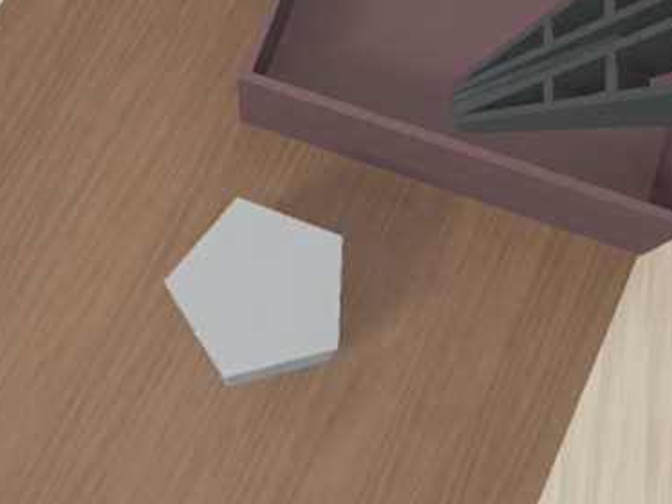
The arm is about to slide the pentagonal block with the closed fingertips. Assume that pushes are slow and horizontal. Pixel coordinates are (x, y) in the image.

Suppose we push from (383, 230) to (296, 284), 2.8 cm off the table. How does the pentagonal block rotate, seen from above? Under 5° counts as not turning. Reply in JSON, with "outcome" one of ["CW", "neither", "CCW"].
{"outcome": "neither"}
